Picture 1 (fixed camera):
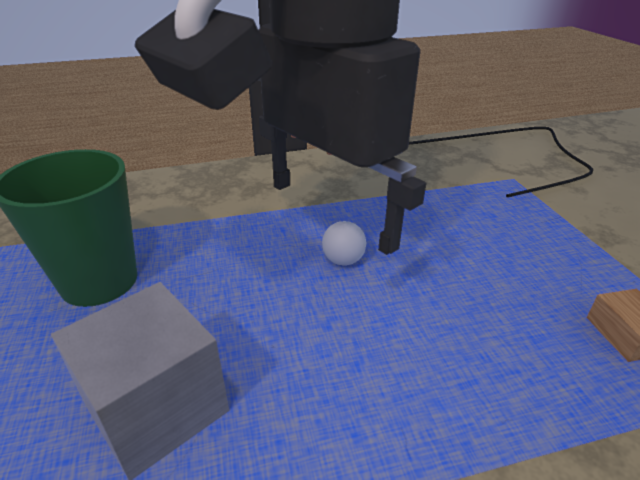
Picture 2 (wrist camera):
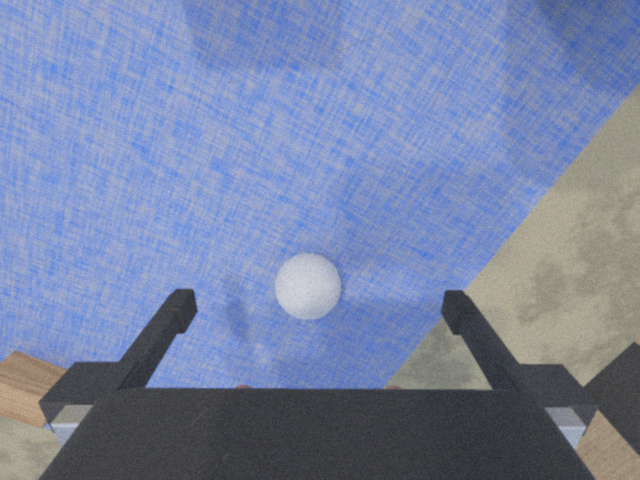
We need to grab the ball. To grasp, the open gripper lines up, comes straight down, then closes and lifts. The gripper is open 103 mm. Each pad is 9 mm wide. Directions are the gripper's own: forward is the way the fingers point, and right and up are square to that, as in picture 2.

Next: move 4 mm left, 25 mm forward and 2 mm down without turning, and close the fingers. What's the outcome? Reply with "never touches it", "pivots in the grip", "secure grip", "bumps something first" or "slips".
secure grip

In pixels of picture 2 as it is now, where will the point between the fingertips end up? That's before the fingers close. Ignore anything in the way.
(310, 274)

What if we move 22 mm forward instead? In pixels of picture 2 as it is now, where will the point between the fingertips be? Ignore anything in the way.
(319, 274)

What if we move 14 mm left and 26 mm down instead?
(287, 347)
